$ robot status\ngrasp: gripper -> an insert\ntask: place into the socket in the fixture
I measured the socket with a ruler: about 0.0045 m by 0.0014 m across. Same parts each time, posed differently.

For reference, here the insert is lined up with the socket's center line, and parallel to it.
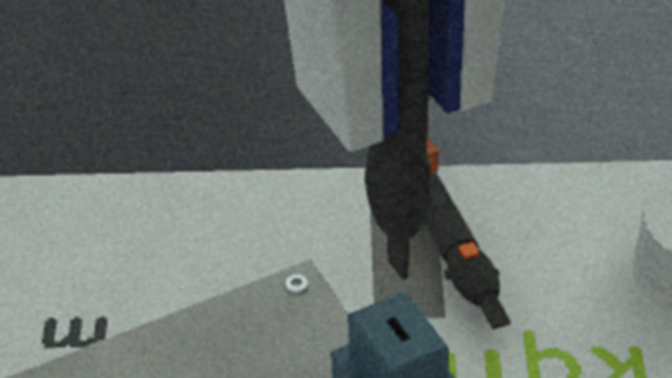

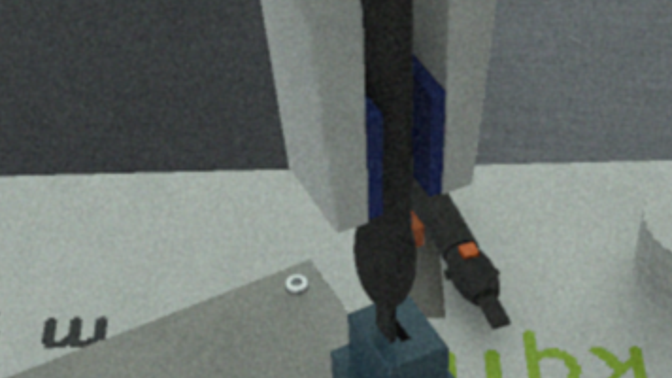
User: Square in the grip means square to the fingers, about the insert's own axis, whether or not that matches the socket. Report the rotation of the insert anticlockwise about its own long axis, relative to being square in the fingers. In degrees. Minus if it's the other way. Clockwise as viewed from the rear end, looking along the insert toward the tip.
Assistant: 0

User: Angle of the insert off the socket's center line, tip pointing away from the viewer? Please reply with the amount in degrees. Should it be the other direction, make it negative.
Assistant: 0

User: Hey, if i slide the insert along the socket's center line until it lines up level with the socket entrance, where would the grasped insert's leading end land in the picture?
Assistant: (386, 334)

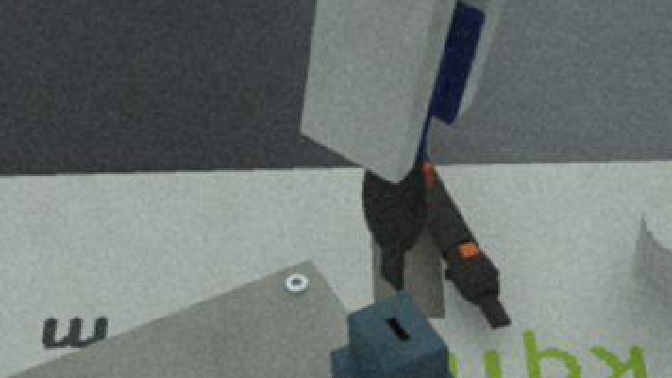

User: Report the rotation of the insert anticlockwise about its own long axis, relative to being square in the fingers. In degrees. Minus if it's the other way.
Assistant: -25

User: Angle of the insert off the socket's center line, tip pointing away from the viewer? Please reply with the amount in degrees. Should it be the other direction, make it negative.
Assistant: -1

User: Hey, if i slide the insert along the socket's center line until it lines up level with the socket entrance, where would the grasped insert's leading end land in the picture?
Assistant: (392, 309)

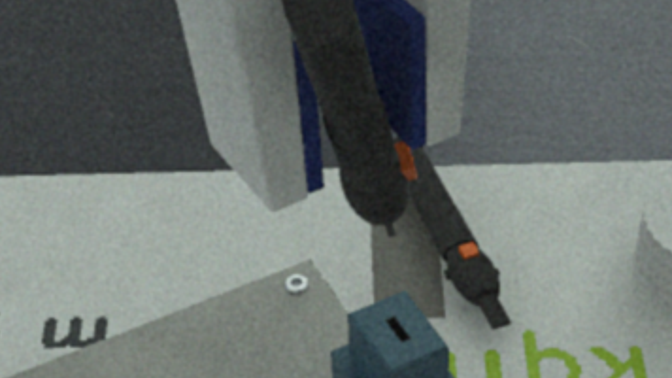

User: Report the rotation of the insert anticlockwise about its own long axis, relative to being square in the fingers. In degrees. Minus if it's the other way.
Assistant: -15

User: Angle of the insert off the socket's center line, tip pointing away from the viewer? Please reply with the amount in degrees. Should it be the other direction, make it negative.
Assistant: 28

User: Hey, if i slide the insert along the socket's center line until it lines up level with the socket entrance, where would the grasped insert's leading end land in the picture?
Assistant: (389, 331)

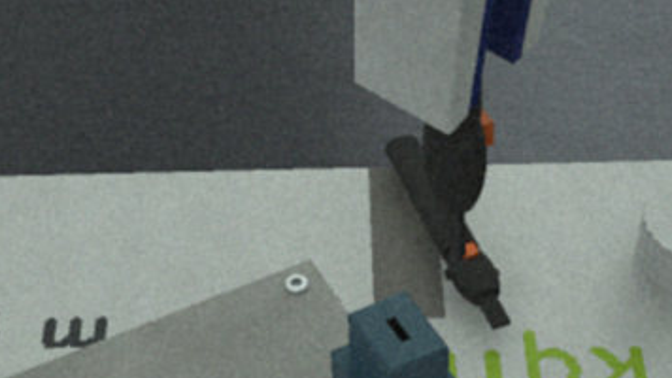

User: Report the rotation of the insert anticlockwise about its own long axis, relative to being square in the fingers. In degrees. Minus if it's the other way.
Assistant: -31

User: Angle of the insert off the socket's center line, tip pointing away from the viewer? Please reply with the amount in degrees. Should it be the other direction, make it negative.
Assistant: -4

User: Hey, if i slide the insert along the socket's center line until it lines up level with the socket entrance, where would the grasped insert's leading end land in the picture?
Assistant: (452, 310)
